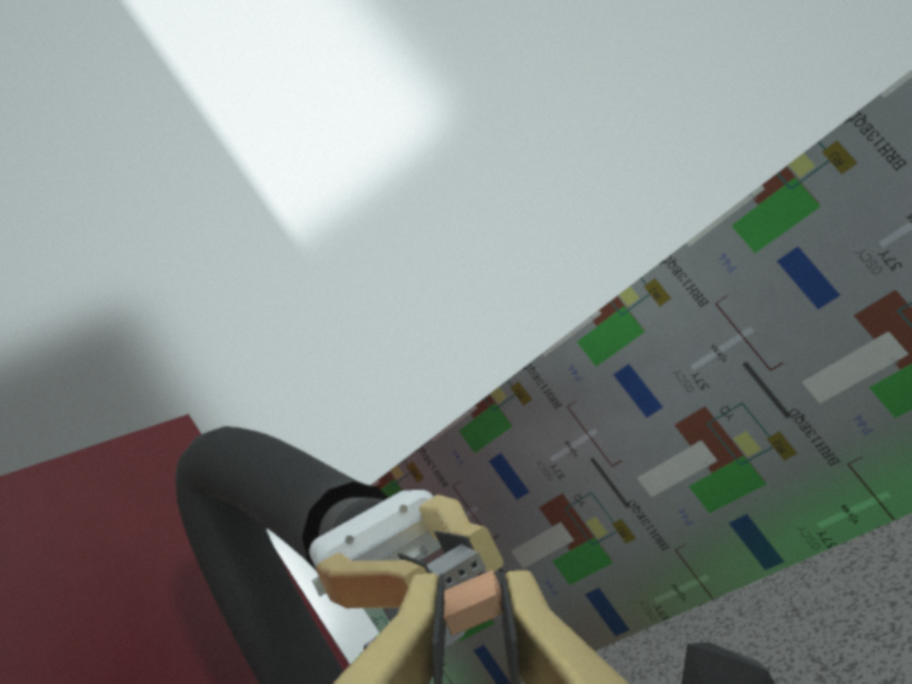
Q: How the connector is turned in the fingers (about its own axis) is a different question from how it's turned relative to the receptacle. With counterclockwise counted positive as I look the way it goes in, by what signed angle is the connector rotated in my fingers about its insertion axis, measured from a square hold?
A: 21.5°

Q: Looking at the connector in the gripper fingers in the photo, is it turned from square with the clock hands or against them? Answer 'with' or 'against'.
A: against

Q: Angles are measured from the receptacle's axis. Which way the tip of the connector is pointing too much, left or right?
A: It points too much to the right.

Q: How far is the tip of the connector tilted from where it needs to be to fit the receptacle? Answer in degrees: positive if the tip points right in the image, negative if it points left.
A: +14.1°

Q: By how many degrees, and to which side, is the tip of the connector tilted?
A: 14.1° to the right

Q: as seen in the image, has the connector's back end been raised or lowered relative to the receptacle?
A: it's been lowered.
